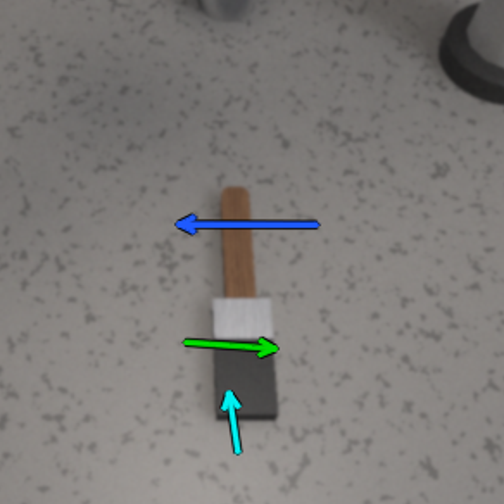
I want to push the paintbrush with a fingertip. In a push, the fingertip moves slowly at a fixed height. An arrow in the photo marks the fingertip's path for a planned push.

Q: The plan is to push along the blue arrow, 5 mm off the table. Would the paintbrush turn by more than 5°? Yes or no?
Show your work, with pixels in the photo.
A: The push goes from (316, 224) to (179, 224).
In the photo, it goes mostly left.
The center of mass is at (240, 308).
The push's line passes above the center of mass.
Pushing left, above the center of mass, turns it counterclockwise.
Answer: Yes
